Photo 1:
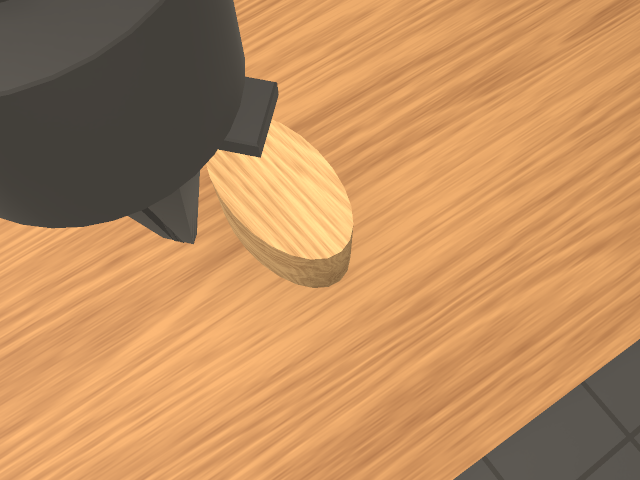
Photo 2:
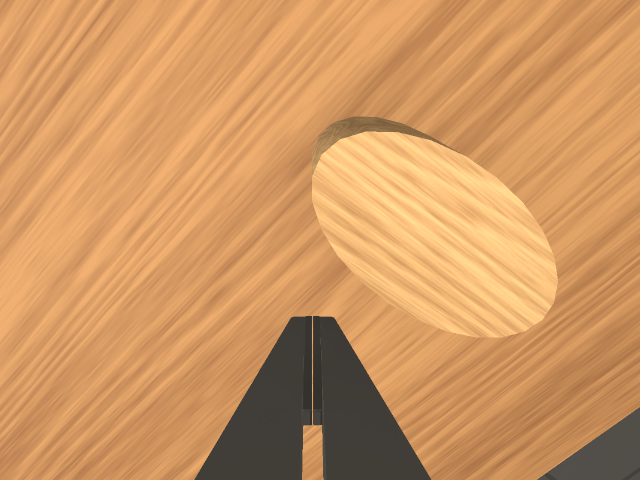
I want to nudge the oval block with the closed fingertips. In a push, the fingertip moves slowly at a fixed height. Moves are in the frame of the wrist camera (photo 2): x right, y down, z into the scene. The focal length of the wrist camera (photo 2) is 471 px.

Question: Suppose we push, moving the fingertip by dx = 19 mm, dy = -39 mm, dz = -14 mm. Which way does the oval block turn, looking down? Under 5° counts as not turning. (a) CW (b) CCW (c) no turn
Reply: a

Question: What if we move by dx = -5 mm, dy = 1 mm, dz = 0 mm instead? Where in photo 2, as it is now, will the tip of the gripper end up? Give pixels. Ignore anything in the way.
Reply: (293, 326)

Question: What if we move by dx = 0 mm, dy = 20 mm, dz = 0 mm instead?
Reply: (312, 393)
